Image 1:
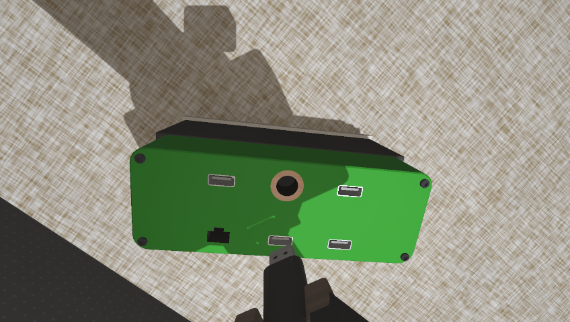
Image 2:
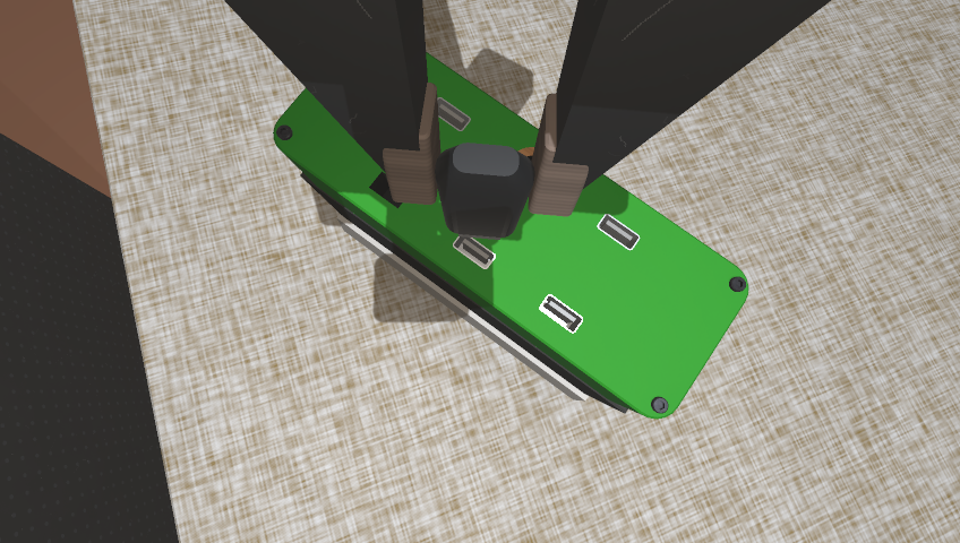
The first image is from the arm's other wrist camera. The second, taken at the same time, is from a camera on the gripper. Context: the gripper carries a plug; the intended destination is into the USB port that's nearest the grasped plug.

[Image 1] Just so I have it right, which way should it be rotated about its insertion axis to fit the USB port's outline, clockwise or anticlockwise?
Clockwise
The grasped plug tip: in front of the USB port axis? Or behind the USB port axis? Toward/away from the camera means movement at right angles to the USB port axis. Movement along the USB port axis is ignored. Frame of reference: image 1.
in front
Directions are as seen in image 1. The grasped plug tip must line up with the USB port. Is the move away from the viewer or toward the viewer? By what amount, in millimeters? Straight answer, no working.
3.3 mm away
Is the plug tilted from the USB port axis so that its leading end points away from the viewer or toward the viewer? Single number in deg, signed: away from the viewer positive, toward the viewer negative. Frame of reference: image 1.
0
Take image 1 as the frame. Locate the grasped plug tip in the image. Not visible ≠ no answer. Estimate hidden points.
(281, 251)
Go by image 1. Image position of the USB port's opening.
(280, 240)
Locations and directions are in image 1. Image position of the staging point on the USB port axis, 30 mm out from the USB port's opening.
(284, 278)
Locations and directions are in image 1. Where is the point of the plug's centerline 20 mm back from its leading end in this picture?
(284, 280)
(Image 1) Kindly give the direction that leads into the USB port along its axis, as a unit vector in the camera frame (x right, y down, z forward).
[-0.07, -0.27, 0.96]
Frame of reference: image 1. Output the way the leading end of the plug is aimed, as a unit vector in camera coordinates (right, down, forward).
[-0.07, -0.27, 0.96]
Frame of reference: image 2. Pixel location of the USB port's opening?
(474, 250)
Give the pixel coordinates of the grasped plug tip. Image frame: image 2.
(479, 230)
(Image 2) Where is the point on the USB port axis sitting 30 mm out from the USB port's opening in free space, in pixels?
(475, 227)
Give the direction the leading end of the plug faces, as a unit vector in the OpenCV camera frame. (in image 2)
[-0.02, 0.15, 0.99]
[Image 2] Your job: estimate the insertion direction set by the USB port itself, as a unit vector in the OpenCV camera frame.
[-0.02, 0.15, 0.99]
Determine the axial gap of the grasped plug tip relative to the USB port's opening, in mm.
14.8
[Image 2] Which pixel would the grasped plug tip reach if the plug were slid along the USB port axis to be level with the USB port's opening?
(479, 241)
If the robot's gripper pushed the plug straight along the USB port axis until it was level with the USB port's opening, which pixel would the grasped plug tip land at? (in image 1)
(280, 235)
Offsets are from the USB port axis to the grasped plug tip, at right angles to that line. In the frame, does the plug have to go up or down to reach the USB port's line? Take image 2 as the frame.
It has to go down in the frame.
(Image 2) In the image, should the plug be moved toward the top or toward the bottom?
Bottom
